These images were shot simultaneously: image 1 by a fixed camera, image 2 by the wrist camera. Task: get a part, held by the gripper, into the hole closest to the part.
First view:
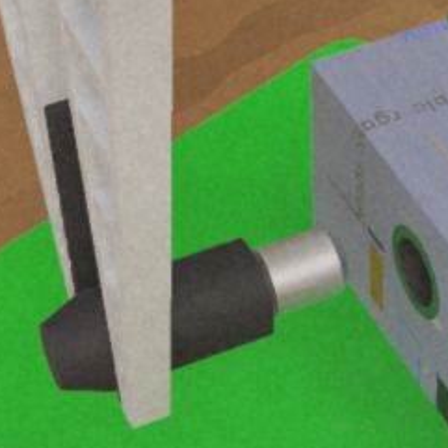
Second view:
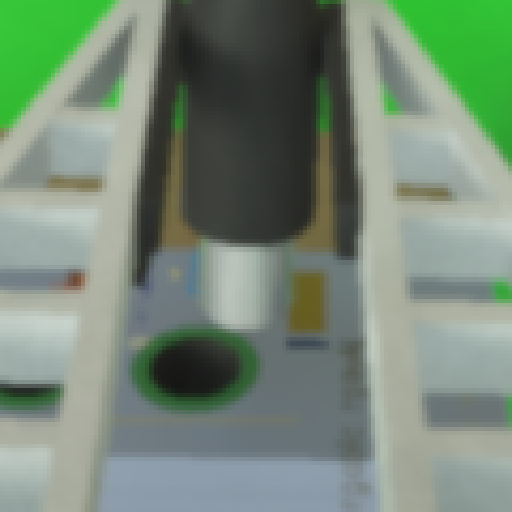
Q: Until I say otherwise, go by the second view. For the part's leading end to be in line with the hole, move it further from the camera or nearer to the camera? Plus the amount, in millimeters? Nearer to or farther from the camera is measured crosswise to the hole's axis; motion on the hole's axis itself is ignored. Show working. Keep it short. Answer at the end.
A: The second view: leading end at [244, 311], hole at [195, 367]
The first view: leading end at [339, 257], hole at [415, 272]
Let g be the gap along the axis, d the offset away from the second view's camera, and s the offset to the right in the second view
s ≈ 6.1 mm
In the second view it looks 5.9 mm out along the axis: 0.77 g + 0.63 d - 0.01 s = 5.9
In the first view it looks -6.3 mm across the axis (down is positive): 0.73 d - 0.69 s = -6.3
Solving: g = 10.1 mm, d = -2.9 mm
Answer: further, 2.9 mm

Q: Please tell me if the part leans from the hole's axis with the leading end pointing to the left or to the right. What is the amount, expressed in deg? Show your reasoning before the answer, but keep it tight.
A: Leading end at [244, 311]
30 mm back along its center line: [252, 85]
If it were straight, that would be at [239, 88]
The difference has a component of 13.0 px to the right
At about 8.93 px/mm, that's 13.0 / 8.93 = 1.5 mm
Its tail end leans asin(1.5 / 30) = 3° that way, so its leading end points to the left
Answer: left, 3°
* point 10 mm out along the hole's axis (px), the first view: [358, 293]
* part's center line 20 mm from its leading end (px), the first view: [217, 299]
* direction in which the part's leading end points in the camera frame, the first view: [0.88, -0.27, 0.39]
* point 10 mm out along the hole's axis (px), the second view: [192, 299]
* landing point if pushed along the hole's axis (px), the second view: [246, 381]
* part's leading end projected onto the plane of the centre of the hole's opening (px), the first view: [396, 236]

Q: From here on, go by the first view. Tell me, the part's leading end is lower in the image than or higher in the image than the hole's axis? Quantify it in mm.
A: higher, 6.3 mm

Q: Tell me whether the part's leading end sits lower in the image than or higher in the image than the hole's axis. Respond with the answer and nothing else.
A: higher

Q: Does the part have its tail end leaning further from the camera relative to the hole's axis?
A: yes

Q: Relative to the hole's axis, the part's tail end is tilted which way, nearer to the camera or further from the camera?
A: further
